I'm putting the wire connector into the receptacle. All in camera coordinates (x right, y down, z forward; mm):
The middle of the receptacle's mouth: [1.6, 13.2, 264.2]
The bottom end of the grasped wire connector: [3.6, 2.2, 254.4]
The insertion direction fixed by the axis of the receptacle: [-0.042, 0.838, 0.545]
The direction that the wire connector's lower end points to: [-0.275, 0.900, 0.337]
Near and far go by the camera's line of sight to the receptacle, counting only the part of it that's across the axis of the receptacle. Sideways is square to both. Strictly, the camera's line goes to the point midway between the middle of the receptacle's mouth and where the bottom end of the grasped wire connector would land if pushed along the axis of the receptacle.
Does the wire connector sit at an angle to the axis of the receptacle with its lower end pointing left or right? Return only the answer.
Left

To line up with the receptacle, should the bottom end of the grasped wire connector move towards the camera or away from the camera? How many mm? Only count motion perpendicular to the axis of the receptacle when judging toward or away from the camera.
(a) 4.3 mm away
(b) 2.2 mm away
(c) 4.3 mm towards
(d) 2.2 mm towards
b

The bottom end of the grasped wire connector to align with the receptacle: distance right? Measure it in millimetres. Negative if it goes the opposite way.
-1.4

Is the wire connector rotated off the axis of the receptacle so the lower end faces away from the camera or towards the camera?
Towards
